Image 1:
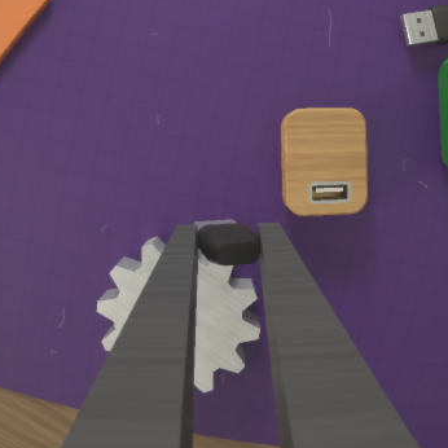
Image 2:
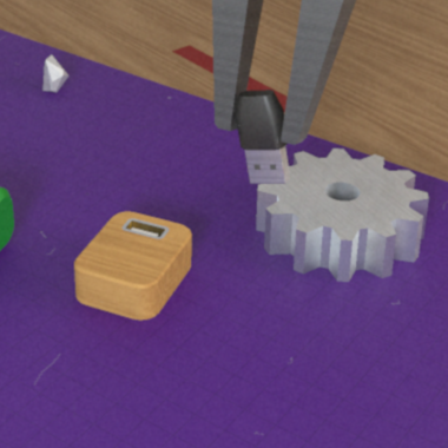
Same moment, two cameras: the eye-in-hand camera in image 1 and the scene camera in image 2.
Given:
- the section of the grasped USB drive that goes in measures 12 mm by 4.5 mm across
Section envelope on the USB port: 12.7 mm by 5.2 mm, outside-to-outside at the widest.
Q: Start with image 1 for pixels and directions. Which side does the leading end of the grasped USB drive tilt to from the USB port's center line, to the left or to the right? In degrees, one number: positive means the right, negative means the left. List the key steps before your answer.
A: Leading end at x=213, y=227
20 mm back along its center line: x=229, y=244
If it were straight, that would be at x=212, y=238
The difference has a component of 17.6 px to the right
At about 3.79 px/mm, that's 17.6 / 3.79 = 4.6 mm
Its tail end leans asin(4.6 / 20) = 13° that way, so its leading end points to the left
Answer: -13

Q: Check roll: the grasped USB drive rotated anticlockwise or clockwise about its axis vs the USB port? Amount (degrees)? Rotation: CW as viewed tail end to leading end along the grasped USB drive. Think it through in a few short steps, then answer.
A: Across its leading end, its midline runs from x=193, y=229 to x=233, y=226
Matched to the USB port, that would run from x=193, y=229 to x=233, y=226
So it's rolled about 0°
Answer: 0°

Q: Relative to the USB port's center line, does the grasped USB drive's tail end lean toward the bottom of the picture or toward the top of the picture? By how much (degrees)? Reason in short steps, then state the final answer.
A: Leading end at x=213, y=227
20 mm back along its center line: x=229, y=244
If it were straight, that would be at x=212, y=238
The difference has a component of 6.6 px toward the bottom of the picture
At about 3.73 px/mm, that's 6.6 / 3.73 = 1.8 mm
Its tail end leans asin(1.8 / 20) = 5° that way, so its leading end points toward the top of the picture
Answer: Down, 5°

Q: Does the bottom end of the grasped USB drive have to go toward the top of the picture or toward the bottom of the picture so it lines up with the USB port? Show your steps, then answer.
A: Leading end at x=213, y=227, USB port at x=329, y=192
Gap along the axis ≈ 24.7 mm
Pushed straight in, it lands at x=215, y=217
Its miss has a component of 24.2 px toward the bottom of the picture
Scale that way ≈ 2.88 px/mm
Offset = 24.2 / 2.88 = 8.4 mm
Answer: Up
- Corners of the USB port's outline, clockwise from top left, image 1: x=311, y=185, x=347, y=184, x=347, y=199, x=312, y=200
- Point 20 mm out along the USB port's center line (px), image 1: x=341, y=197
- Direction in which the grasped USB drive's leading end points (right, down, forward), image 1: [-0.29, -0.09, 0.95]
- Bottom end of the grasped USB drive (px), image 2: x=270, y=181
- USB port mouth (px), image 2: x=145, y=228
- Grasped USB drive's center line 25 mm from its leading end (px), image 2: x=258, y=106
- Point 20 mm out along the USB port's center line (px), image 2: x=144, y=177
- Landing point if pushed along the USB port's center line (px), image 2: x=267, y=245
